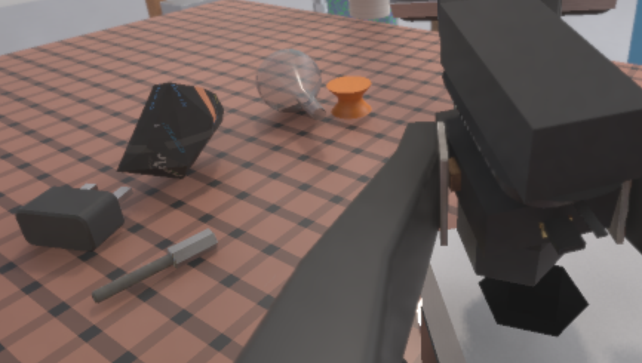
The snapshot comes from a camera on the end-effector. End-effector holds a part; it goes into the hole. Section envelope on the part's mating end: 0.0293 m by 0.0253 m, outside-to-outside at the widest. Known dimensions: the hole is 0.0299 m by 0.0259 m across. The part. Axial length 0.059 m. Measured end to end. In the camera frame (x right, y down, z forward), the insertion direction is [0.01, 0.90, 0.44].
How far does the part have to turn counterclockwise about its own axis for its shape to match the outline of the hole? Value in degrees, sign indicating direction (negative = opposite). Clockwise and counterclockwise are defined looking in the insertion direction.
-1

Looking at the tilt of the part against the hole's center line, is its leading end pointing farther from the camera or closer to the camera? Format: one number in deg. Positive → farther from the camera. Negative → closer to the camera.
9

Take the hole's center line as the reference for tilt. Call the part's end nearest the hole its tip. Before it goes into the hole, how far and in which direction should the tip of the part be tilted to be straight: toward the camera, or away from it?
9° toward the camera

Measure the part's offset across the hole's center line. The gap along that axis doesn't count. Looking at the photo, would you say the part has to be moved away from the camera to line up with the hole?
No

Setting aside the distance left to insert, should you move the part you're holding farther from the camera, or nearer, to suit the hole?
Nearer

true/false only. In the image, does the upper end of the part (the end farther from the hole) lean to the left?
false

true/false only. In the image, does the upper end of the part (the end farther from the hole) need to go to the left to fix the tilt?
true
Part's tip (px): [510, 243]
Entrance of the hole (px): [532, 293]
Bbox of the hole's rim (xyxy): [479, 258, 585, 335]
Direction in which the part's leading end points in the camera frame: [0.02, 0.82, 0.58]

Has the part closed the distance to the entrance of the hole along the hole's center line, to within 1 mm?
No
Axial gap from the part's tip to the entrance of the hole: 14 mm
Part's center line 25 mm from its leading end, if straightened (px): [516, 163]
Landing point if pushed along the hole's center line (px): [507, 283]
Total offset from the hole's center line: 7 mm
